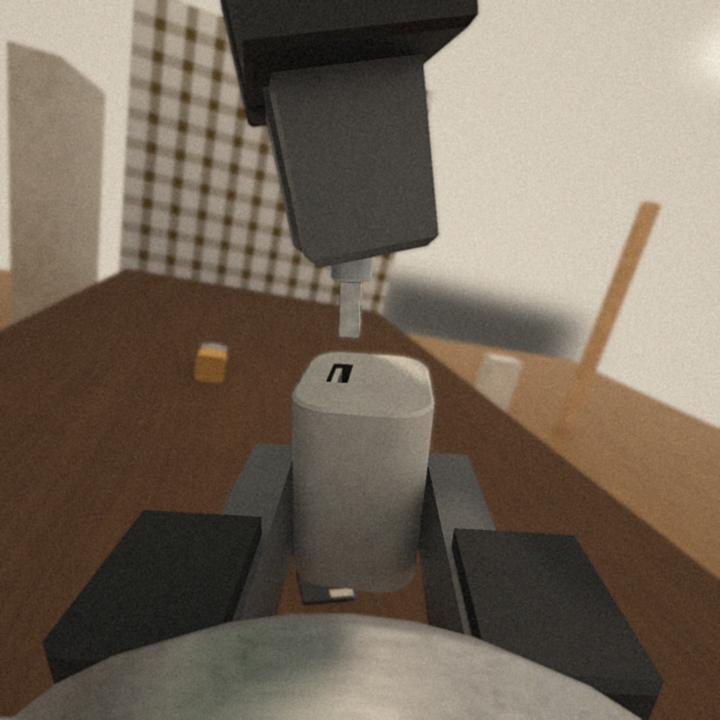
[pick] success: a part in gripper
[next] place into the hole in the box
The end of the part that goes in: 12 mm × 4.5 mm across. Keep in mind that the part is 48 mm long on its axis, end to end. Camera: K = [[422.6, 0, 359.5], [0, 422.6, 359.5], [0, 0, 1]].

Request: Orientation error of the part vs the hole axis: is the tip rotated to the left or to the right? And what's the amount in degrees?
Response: 0.0 deg

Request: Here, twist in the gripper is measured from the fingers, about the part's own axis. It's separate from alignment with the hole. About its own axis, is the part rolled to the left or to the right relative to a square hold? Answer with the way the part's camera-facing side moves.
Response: Left

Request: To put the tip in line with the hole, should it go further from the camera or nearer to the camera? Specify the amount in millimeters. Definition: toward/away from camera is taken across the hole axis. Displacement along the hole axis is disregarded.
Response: Nearer, 1.1 mm

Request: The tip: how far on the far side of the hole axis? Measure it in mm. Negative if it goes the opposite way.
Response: 1.1

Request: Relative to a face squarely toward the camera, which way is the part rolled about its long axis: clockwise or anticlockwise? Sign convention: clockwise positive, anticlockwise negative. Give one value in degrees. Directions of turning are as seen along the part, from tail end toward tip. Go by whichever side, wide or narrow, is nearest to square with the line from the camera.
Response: 2.7
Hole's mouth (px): [340, 372]
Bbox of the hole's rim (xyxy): [325, 363, 353, 383]
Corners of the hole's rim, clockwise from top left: [333, 363], [353, 364], [347, 383], [325, 381]
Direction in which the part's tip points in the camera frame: [-0.05, 0.94, 0.33]
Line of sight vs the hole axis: 69.1 deg
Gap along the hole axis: 9.9 mm
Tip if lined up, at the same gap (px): [341, 331]
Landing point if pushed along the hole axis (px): [348, 371]
